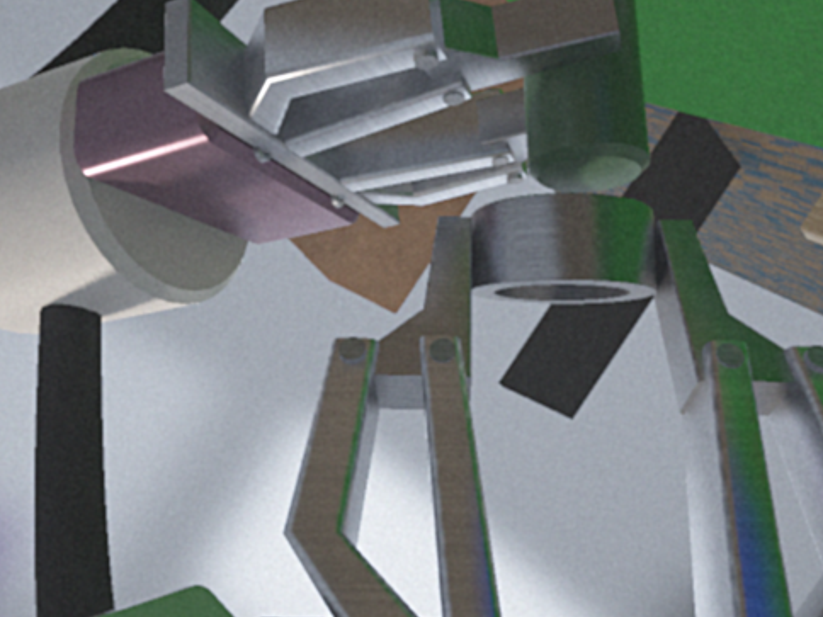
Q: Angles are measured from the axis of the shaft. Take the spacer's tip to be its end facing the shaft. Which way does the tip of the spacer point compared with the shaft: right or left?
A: Right
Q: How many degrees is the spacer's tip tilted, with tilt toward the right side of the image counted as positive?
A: 3°
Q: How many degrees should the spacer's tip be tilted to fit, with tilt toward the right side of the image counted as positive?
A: -3°
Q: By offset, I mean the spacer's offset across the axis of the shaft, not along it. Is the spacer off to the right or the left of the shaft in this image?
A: The left
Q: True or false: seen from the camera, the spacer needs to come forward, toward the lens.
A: True
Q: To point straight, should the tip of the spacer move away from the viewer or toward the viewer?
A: away
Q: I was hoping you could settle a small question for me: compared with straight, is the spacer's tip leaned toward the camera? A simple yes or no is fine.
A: Yes
